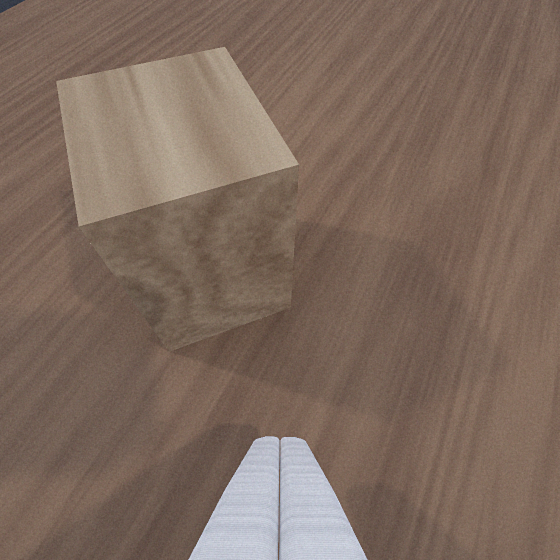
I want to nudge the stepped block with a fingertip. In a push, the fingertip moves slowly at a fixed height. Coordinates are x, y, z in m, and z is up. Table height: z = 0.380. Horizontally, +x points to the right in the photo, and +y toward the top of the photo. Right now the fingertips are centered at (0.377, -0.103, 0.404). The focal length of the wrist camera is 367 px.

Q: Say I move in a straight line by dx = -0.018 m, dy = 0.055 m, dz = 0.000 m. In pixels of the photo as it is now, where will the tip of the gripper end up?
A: (226, 263)

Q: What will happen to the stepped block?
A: It slides along with almost no turn.

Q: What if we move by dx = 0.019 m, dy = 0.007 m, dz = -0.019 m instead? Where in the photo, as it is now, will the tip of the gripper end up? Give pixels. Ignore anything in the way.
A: (340, 427)
